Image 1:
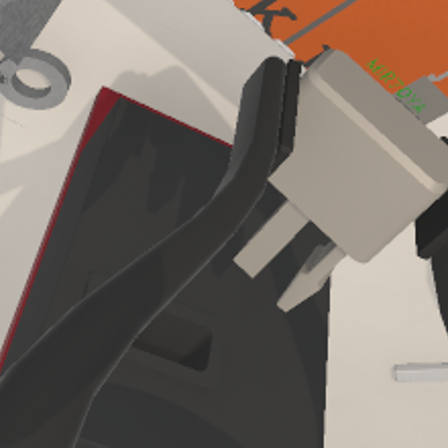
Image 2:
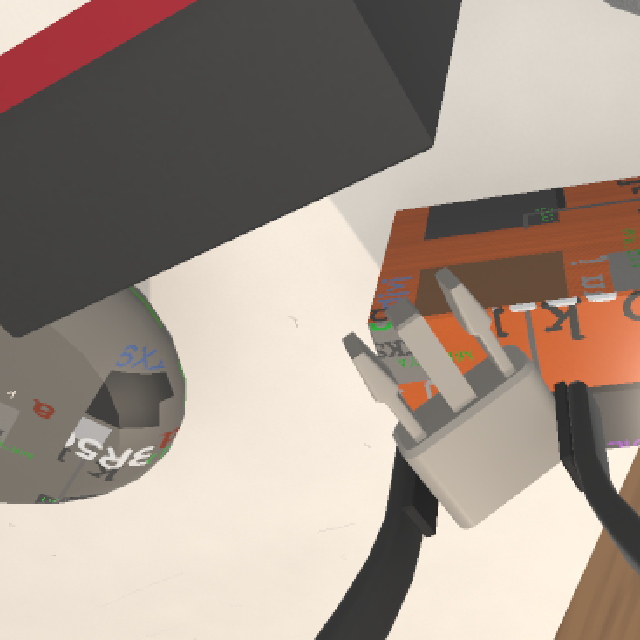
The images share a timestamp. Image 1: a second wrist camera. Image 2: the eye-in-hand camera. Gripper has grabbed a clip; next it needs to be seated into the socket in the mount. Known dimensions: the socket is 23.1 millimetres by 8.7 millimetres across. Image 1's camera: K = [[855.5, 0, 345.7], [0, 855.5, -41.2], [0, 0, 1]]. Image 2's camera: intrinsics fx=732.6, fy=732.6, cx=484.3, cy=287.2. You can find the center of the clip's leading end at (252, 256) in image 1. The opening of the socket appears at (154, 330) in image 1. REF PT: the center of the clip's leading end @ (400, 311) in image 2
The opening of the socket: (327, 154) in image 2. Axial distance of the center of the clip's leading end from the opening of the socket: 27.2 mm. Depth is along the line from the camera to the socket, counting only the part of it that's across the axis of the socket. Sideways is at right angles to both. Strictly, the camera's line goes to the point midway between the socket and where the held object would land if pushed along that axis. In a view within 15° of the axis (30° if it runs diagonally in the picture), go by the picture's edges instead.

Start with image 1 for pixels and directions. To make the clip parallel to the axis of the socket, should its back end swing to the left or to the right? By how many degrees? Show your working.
Tip at (252, 256)
30 mm back along its center line: (349, 155)
If it were straight, that would be at (351, 155)
The difference has a component of 1.9 px to the left
At about 6.67 px/mm, that's 1.9 / 6.67 = 0.3 mm
Its back end leans asin(0.3 / 30) = 1° that way, so its tip points to the right
Answer: Right, 1 deg
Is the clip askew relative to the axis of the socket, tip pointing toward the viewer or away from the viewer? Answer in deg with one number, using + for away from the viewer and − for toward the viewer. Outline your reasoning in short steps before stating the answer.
Tip at (252, 256)
30 mm back along its center line: (349, 155)
If it were straight, that would be at (351, 155)
The difference has a component of 1.7 px toward the viewer
At about 4.13 px/mm, that's 1.7 / 4.13 = 0.4 mm
Its back end leans asin(0.4 / 30) = 1° that way, so its tip points away from the viewer
Answer: +1
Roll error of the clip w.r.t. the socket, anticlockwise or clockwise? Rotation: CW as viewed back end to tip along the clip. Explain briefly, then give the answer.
Across its tip, its midline runs from (209, 215) to (296, 297)
Matched to the socket, that would run from (200, 235) to (303, 276)
So it's rolled about 26° clockwise
Answer: Clockwise
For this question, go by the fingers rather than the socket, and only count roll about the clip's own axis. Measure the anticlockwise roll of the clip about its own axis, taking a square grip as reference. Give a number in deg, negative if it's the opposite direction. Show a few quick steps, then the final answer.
Across its tip, its midline runs from (209, 215) to (296, 297)
Square in the fingers, that would run from (200, 235) to (303, 276)
So it's rolled about 26° clockwise
Answer: -26
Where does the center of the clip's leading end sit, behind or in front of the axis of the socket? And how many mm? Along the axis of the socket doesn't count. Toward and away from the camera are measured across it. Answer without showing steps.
Behind, 3.6 mm
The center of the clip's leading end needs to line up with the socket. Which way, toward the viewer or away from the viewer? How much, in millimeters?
Toward, 3.6 mm
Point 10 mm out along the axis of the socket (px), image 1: (179, 303)
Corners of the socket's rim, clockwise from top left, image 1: (101, 287), (213, 329), (206, 373), (88, 331)
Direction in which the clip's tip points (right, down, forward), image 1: [-0.54, 0.68, 0.49]
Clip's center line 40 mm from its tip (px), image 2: (513, 473)
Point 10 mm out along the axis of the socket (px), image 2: (367, 215)
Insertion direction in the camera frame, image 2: [-0.44, -0.75, -0.50]
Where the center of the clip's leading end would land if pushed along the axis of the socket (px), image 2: (299, 164)
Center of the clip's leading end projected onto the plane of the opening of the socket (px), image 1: (178, 331)
